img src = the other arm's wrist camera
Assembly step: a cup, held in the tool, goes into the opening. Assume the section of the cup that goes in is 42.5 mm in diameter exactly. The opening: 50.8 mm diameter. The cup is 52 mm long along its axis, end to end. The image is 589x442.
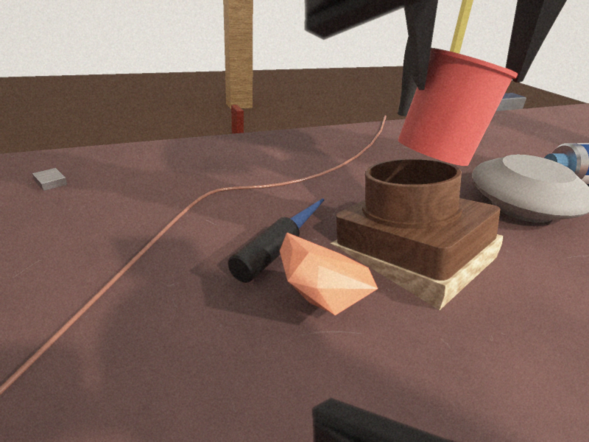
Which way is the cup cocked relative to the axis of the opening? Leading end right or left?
left

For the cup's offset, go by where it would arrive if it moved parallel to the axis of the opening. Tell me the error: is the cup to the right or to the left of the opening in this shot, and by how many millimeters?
To the right, 11.2 millimeters
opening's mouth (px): (411, 170)
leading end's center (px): (432, 151)
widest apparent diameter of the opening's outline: 88 px
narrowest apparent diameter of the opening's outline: 25 px
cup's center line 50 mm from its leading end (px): (470, 64)
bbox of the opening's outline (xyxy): [369, 159, 456, 184]
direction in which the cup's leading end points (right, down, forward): [-0.28, 0.88, 0.39]
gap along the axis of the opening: 10.9 mm
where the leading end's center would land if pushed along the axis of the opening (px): (431, 169)
